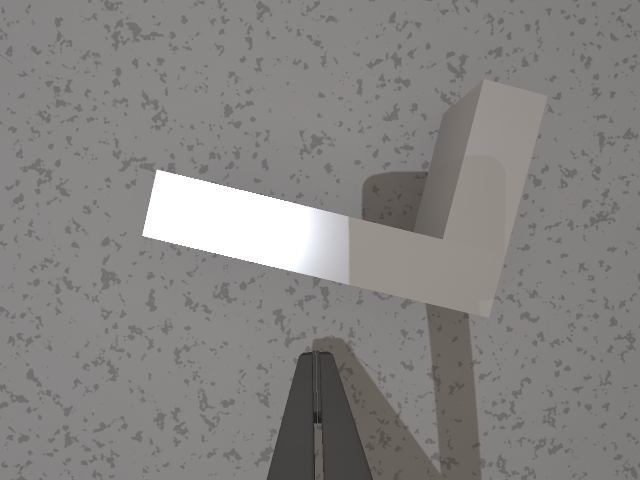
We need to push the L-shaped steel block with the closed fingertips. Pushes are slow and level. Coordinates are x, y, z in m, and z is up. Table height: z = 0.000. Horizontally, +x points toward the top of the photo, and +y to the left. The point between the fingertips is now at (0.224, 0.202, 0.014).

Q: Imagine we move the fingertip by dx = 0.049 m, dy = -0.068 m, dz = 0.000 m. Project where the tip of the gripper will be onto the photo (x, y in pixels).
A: (494, 230)

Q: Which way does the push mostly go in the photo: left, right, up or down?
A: right

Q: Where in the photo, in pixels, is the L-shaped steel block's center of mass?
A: (370, 221)

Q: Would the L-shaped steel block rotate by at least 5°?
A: Yes.
